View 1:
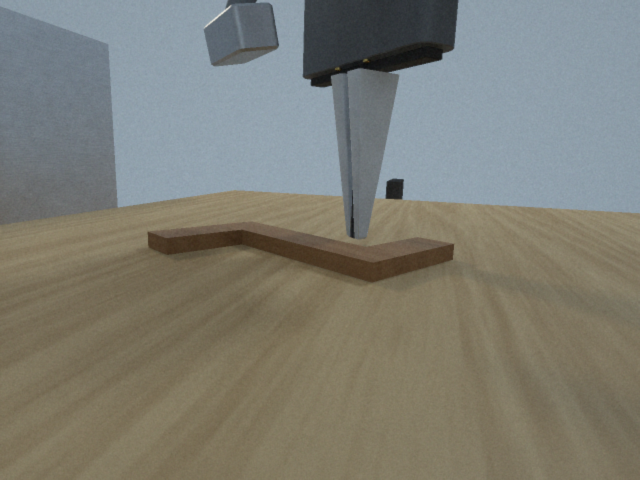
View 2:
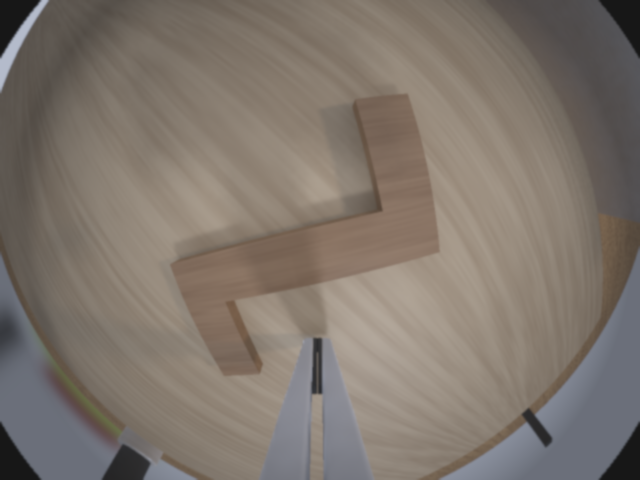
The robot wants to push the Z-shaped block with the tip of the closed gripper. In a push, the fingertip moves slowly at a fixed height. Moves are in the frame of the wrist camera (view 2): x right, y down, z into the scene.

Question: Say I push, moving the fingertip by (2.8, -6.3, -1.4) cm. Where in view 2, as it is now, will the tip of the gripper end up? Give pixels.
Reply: (373, 234)

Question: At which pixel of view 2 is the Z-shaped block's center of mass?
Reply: (298, 257)

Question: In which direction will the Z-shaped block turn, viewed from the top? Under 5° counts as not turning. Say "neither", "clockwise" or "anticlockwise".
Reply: anticlockwise
